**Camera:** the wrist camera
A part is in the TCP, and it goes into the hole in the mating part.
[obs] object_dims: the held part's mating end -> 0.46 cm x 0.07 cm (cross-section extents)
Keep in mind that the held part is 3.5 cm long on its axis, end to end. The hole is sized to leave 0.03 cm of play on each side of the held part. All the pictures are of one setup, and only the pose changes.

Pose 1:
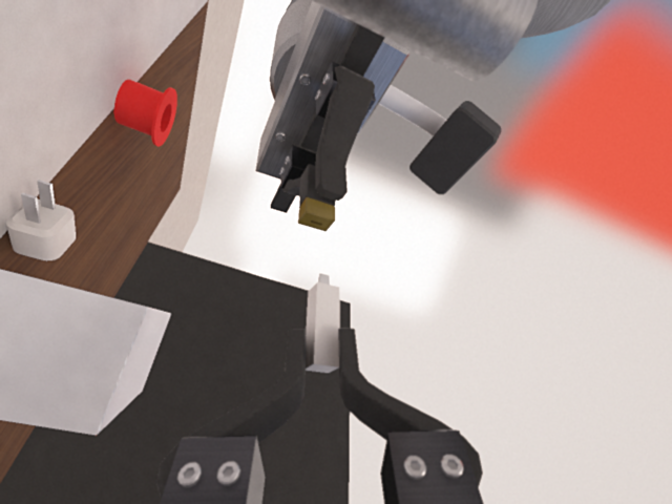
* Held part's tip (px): (324, 274)
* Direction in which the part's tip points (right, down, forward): [0.01, -0.85, 0.53]
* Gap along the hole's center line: 20.8 mm

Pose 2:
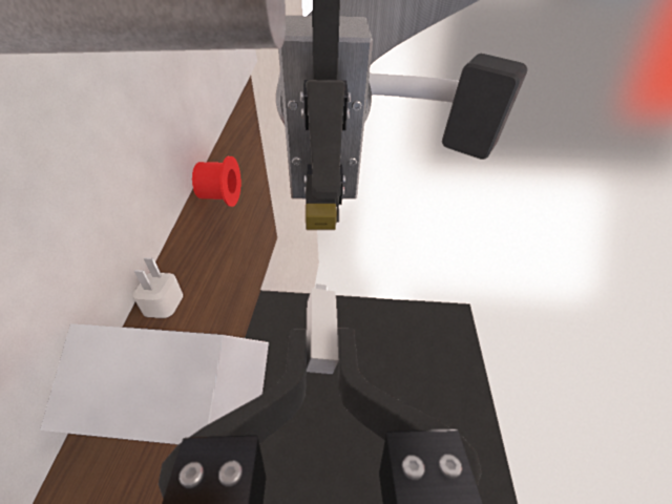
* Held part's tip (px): (321, 284)
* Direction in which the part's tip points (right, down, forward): [-0.04, -0.67, 0.74]
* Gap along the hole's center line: 27.4 mm
